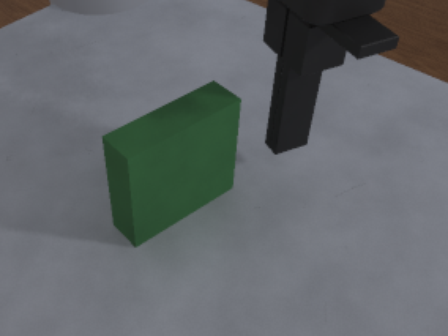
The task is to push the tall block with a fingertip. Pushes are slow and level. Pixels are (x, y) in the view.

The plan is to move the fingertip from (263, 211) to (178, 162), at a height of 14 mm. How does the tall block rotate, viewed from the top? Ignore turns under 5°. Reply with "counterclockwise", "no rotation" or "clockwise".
counterclockwise
